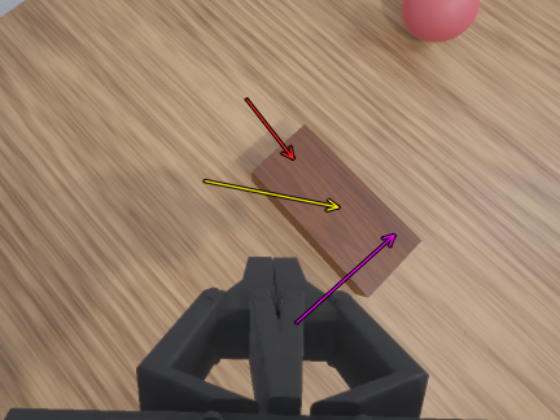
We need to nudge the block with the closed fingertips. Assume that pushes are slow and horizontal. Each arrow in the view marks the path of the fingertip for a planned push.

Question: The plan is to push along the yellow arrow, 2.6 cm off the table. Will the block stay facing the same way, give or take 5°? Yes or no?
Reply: No
